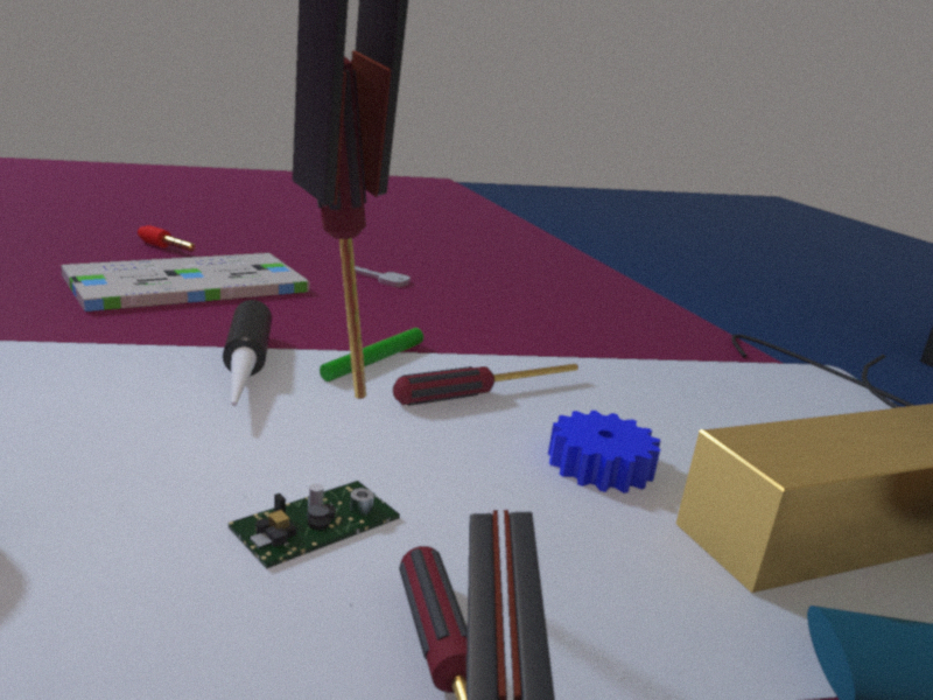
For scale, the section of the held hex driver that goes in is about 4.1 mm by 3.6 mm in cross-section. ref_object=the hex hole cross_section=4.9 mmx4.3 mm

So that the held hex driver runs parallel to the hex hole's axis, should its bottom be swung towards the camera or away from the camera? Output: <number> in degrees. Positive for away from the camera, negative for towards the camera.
1
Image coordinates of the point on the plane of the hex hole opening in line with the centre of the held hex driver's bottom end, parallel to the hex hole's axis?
(354, 497)
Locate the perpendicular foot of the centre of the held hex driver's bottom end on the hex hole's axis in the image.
(369, 395)
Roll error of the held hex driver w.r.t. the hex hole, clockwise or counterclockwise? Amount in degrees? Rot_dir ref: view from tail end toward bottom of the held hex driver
Can't tell exactly from this view: somewhere between 9 degrees clockwise and 35 degrees counterclockwise. I'd look again from closer, or from another side.
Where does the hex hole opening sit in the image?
(362, 494)
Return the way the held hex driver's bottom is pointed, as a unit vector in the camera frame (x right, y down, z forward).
[0.04, 0.93, 0.38]
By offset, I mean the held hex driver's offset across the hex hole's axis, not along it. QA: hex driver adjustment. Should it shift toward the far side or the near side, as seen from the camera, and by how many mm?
Far side, 2 mm
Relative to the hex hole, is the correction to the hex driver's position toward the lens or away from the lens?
Away from the lens
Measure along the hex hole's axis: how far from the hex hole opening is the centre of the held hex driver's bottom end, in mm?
40 mm
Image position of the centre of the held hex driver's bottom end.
(360, 397)
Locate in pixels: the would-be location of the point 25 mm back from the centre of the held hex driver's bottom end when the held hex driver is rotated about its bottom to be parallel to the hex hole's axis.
(365, 329)
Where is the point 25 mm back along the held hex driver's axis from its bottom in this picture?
(354, 328)
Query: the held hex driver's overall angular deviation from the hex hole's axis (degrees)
9
